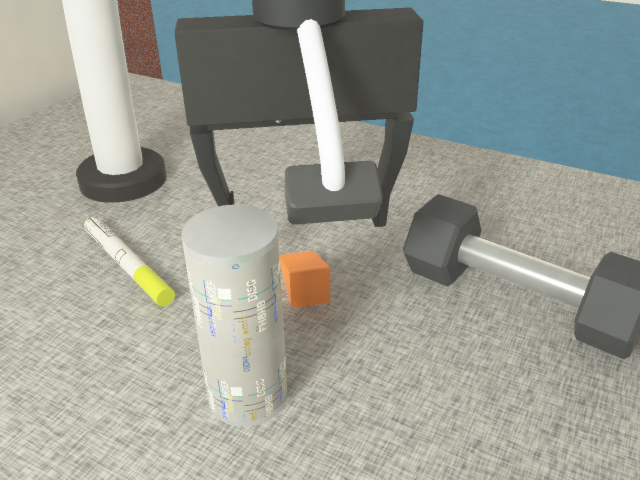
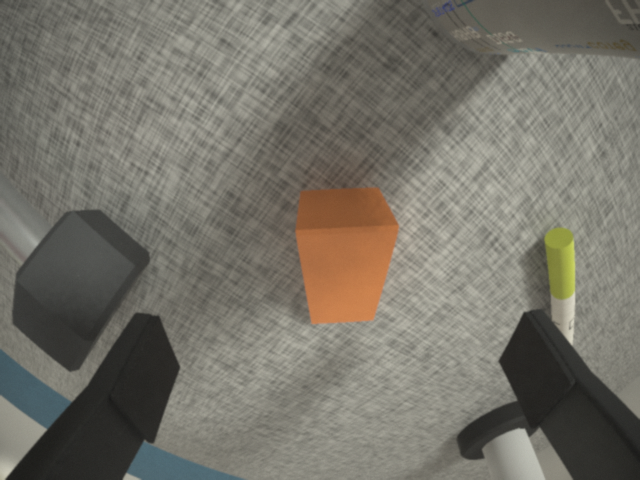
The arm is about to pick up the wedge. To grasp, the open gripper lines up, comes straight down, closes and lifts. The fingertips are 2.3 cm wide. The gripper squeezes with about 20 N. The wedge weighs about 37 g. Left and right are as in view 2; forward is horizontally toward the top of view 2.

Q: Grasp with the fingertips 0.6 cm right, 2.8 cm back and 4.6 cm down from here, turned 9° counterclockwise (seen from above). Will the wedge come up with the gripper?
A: No.
